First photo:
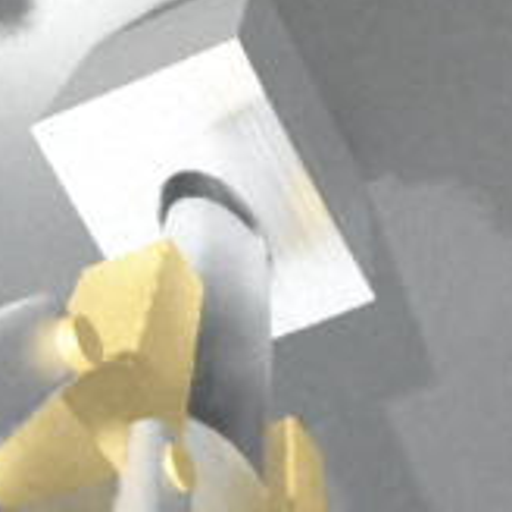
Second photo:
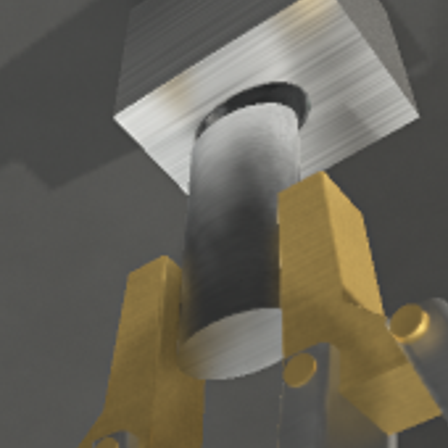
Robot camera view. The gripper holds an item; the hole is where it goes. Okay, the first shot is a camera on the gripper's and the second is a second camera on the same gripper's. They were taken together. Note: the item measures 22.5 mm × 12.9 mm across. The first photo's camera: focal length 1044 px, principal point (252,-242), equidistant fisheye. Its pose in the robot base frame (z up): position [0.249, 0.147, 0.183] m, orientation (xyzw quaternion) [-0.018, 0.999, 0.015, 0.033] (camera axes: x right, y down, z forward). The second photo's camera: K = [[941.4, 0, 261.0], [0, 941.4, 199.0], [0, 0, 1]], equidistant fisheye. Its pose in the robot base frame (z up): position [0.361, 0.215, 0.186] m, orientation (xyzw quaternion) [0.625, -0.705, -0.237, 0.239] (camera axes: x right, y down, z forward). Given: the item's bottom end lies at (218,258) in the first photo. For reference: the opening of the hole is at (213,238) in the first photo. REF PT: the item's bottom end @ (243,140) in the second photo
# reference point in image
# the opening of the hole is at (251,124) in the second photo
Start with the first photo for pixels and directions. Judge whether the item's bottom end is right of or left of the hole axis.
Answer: right

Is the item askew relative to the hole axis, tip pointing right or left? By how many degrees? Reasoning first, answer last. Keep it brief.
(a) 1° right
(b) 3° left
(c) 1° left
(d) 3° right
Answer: Tip at (218,258)
30 mm back along its center line: (206,382)
If it were straight, that would be at (194,374)
The difference has a component of 13.0 px right
At about 8.37 px/mm, that's 13.0 / 8.37 = 1.6 mm
Its rear end leans asin(1.6 / 30) = 3° that way, so its tip points left
Final answer: b

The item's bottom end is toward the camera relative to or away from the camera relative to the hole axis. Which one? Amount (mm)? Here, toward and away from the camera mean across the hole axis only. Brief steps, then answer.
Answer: The first photo: tip at (218,258), hole at (213,238)
The second photo: tip at (243,140), hole at (251,124)
Let g be the gap along the axis, d the offset away from the first photo's camera, and s the offset to the right in the first photo
s ≈ 1.4 mm
In the first photo it looks 2.9 mm out along the axis: 0.48 g + 0.88 d - 0.01 s = 2.9
In the second photo it looks 2.8 mm out along the axis: 0.57 g - 0.08 d + 0.82 s = 2.8
Solving: g = 3.1 mm, d = 1.6 mm
Final answer: 1.6 mm away

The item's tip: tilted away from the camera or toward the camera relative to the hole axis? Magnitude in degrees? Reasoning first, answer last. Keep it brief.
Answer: If it were straight, the item would be seen about 29° from end-on
It's seen about 31° from end-on
Its rear end leans 31 - 29 = 2° away from the camera, so its tip points toward the camera
Final answer: 2° toward

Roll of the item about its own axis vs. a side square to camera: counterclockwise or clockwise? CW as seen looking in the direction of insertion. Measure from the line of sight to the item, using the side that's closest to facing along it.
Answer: counterclockwise
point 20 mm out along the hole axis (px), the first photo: (198,306)
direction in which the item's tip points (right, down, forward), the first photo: [0.02, -0.07, 1.00]
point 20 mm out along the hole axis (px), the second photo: (255,191)
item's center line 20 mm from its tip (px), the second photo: (242,214)
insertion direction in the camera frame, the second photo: [-0.04, -0.63, 0.77]
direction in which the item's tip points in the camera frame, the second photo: [-0.01, -0.67, 0.74]
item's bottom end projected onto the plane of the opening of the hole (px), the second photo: (243,130)
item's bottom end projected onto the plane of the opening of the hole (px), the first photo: (220,248)

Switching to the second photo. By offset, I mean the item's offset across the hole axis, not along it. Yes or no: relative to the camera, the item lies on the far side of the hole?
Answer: Yes

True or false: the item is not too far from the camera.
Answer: False

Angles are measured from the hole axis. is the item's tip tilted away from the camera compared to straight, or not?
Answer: no

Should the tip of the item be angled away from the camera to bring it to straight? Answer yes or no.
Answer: yes
